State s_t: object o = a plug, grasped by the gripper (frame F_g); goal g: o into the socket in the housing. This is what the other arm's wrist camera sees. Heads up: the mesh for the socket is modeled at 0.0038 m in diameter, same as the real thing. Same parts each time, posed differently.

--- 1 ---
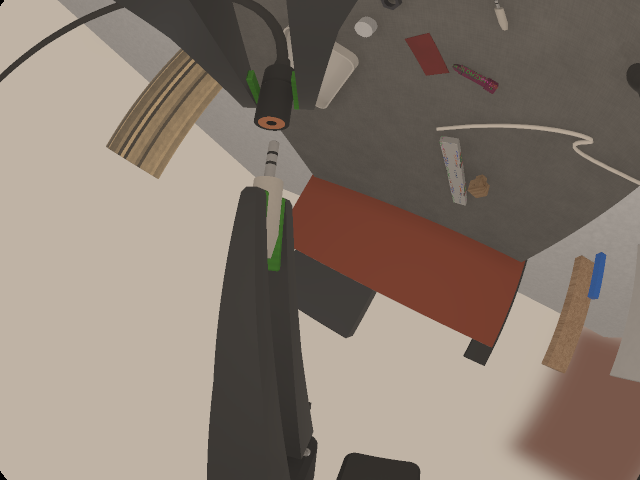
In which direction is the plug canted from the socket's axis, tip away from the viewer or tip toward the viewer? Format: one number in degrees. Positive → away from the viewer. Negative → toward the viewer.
6
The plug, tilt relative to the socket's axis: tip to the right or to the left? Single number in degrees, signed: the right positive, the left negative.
1
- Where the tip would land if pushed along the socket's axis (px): [277, 118]

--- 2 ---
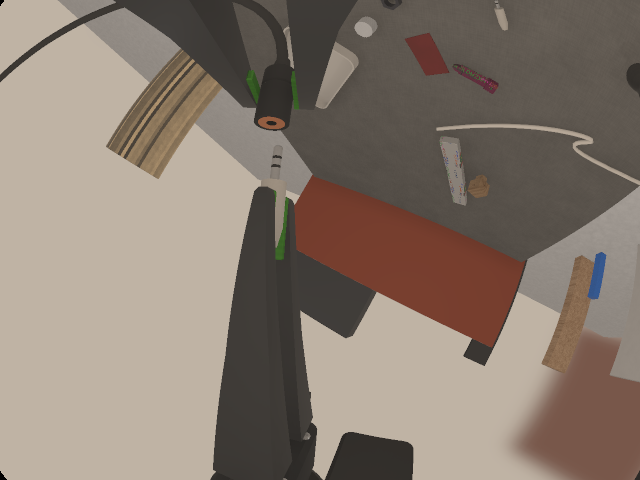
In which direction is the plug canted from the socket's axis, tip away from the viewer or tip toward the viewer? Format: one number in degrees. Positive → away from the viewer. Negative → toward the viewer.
0
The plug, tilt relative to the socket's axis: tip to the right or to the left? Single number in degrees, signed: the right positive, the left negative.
0
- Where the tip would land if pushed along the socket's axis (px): [280, 132]
